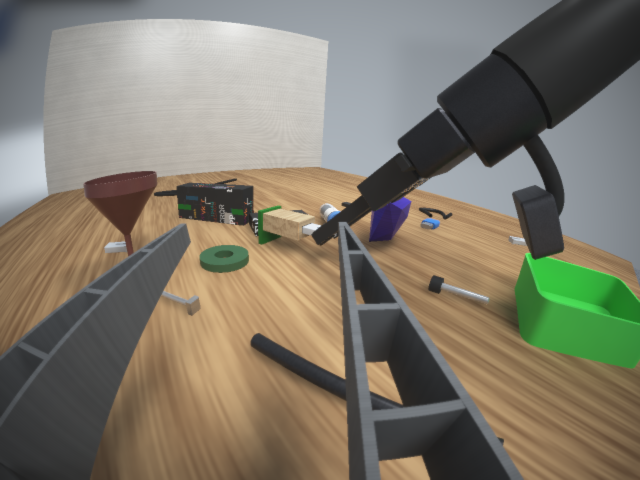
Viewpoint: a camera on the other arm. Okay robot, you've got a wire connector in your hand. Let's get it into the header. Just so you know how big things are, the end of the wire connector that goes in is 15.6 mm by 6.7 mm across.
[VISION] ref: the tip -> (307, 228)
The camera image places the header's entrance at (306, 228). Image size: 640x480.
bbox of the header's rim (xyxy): [301, 222, 311, 233]
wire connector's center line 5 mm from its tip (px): (311, 229)
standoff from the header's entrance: 0 mm
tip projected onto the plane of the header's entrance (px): (306, 228)
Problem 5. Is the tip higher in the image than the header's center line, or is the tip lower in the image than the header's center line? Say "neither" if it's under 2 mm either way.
neither
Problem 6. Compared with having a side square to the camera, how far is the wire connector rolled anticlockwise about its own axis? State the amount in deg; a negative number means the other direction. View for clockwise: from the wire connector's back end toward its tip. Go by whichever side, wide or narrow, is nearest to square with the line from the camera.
22
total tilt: 1°
